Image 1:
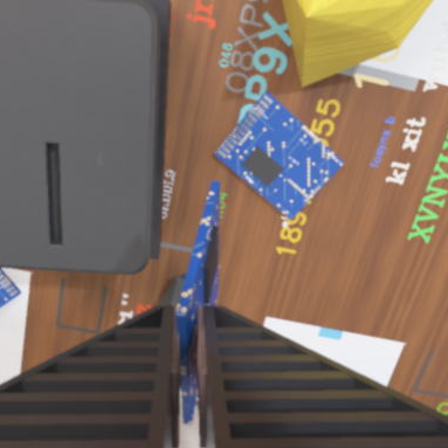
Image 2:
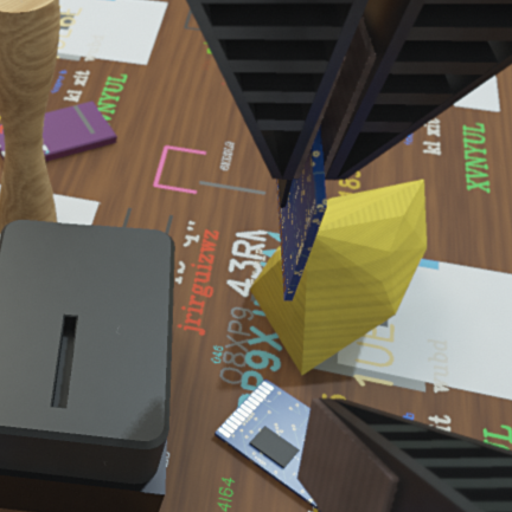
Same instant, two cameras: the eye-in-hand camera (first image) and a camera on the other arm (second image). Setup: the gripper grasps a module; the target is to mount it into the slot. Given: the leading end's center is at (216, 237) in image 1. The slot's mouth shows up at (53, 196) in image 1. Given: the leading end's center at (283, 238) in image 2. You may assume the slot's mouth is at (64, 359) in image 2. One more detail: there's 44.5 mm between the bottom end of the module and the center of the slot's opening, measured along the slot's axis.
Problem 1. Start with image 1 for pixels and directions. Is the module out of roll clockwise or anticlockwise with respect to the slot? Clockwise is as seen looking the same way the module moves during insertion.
anticlockwise
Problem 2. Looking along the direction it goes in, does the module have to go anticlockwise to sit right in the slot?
No
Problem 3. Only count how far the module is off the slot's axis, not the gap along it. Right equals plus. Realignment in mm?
-45 mm
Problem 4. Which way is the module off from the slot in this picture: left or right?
right
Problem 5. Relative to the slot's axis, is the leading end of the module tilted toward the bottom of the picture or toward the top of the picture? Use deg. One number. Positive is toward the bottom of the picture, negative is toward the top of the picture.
-18
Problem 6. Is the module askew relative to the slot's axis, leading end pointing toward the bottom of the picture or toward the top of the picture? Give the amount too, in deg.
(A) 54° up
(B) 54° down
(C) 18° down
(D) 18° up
D
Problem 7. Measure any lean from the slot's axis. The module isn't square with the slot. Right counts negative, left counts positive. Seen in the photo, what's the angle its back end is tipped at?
10°
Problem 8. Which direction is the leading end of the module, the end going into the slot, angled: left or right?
right
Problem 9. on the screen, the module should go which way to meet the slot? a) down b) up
a
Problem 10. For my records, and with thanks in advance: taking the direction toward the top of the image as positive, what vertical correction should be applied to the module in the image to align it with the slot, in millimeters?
-2 mm
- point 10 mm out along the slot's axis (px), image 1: (45, 205)
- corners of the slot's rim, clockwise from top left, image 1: (45, 143), (58, 144), (61, 245), (49, 245)
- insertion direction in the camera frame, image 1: [-0.01, -0.40, 0.92]
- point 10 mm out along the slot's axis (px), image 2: (65, 336)
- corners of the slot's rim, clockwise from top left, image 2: (64, 315), (76, 316), (65, 407), (51, 405)
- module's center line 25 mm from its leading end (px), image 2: (302, 173)
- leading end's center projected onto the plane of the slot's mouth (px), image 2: (235, 361)
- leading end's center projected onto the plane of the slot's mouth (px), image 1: (208, 189)
